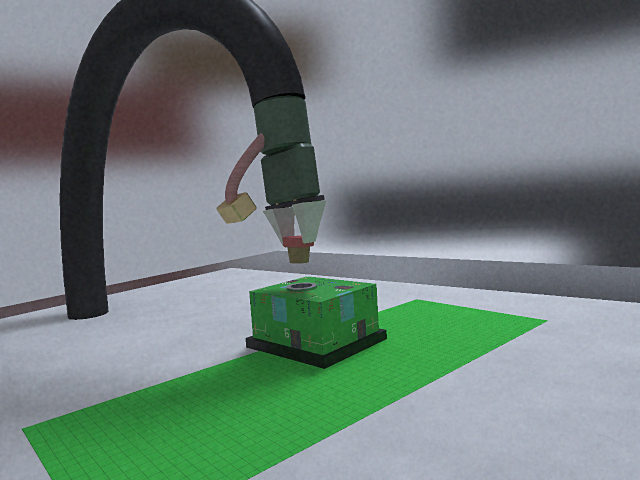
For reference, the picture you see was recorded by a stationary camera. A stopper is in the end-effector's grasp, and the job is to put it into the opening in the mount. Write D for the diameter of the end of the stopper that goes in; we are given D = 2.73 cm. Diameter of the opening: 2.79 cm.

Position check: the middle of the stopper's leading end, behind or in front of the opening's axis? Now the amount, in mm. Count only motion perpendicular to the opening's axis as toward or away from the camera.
Unclear from this view: probably between 27 mm in front and 1 mm in front. I'd look again from closer, or from another side.
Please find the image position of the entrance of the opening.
[301, 285]
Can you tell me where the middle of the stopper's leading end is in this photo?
[299, 262]
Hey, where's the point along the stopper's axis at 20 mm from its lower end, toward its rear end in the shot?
[298, 246]
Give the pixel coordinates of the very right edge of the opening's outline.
[312, 284]
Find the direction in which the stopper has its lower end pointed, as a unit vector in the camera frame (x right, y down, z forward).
[0.03, 1.00, 0.08]
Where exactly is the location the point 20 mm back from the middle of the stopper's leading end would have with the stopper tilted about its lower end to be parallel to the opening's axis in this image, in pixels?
[298, 246]
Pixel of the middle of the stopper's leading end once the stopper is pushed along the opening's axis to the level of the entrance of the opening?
[301, 286]
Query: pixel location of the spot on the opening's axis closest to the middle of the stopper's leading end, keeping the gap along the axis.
[299, 261]
